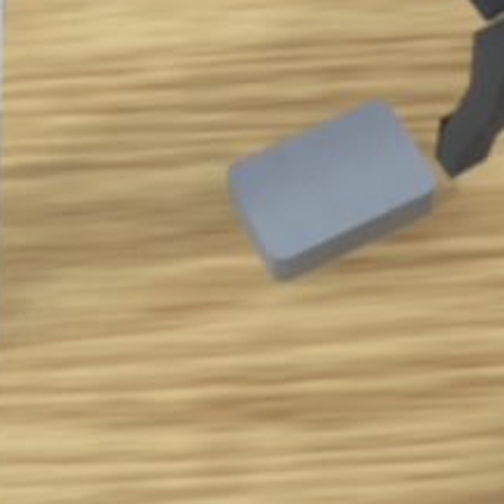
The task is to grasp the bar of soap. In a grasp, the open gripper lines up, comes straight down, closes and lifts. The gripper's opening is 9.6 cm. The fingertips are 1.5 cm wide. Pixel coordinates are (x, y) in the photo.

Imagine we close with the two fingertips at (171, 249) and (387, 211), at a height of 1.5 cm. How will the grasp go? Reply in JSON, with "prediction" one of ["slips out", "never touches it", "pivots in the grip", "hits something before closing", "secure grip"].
{"prediction": "hits something before closing"}
